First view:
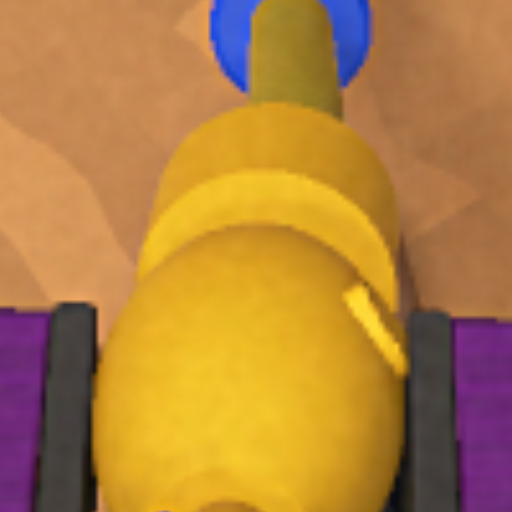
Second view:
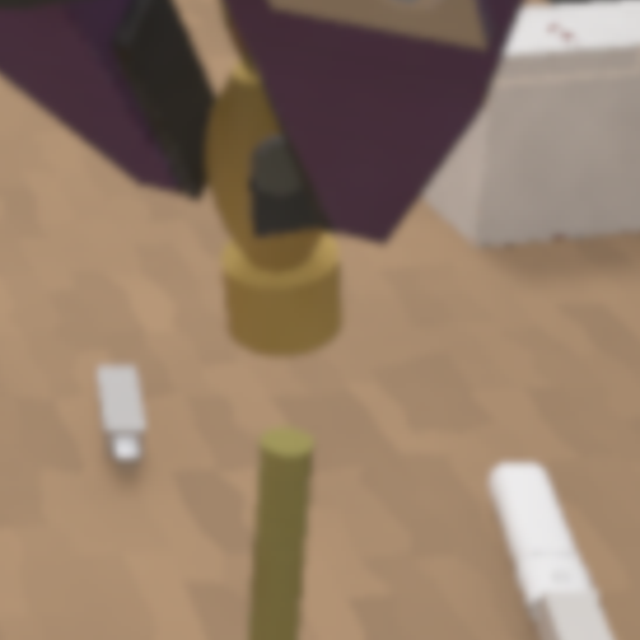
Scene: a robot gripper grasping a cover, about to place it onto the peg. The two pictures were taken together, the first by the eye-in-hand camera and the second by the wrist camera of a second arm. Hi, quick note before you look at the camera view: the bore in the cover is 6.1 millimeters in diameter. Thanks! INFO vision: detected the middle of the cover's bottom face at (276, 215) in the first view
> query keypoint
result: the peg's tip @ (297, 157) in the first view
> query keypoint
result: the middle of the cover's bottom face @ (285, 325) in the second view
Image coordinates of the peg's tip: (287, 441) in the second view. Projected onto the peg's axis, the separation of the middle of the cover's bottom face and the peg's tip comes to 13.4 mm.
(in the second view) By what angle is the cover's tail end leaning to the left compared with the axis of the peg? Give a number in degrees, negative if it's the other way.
7
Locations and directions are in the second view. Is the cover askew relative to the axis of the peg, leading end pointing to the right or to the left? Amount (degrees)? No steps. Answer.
7° right
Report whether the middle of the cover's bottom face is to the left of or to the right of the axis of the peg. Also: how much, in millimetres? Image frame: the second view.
1 mm left
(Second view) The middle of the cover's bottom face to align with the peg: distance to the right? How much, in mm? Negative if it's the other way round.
1
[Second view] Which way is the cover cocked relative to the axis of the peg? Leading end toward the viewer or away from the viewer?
away
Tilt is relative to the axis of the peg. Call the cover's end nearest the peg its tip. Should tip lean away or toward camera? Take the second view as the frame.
toward
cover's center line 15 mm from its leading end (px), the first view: (256, 357)
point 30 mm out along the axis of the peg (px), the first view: (306, 316)
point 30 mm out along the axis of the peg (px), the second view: (305, 180)
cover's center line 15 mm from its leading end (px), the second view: (275, 201)
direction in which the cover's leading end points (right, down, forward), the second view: [0.12, 0.87, 0.48]
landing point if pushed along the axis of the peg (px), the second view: (277, 437)
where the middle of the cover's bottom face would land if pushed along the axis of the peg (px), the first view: (275, 154)
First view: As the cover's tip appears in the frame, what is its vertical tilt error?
Tip tilted up
